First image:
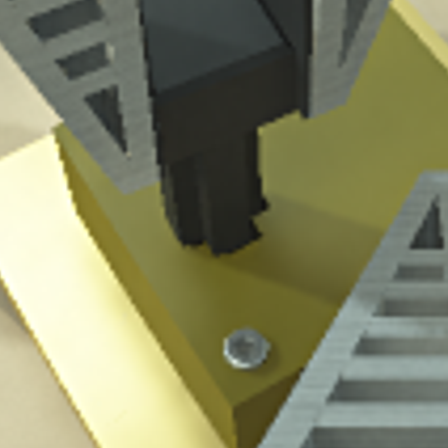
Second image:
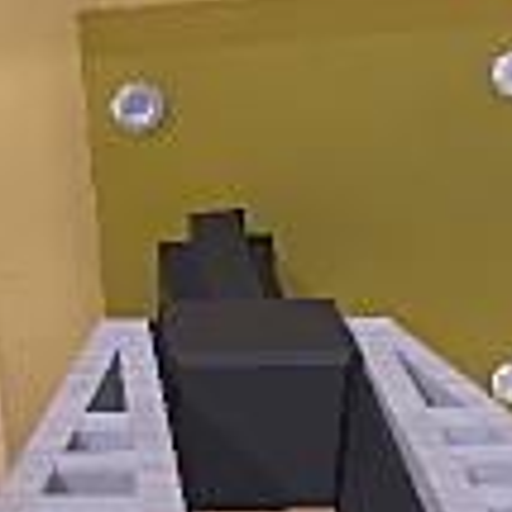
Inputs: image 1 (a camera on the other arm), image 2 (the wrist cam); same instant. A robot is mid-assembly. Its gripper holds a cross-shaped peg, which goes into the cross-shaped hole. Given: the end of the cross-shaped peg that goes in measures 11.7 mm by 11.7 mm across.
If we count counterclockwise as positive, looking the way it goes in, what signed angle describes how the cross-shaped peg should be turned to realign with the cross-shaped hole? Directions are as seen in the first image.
6°

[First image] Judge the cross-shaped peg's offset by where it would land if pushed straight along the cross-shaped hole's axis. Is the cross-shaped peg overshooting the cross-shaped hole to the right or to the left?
left

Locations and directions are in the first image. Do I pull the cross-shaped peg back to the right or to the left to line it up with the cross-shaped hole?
right

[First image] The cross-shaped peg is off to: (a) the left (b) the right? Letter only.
a
